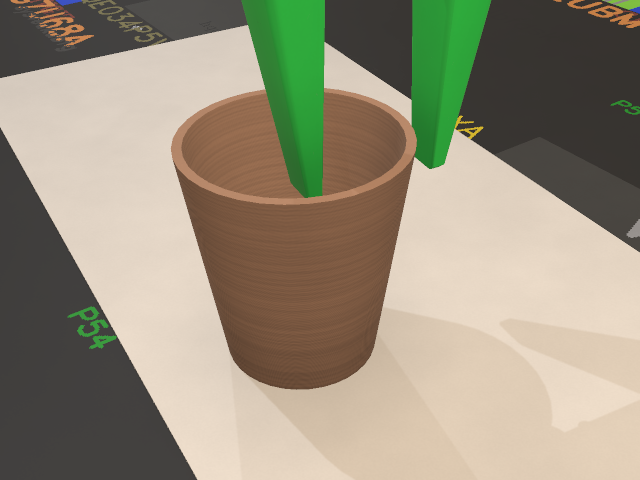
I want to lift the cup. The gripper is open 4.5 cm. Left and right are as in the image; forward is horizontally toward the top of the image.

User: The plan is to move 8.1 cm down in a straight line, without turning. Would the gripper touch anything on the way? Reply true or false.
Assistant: true
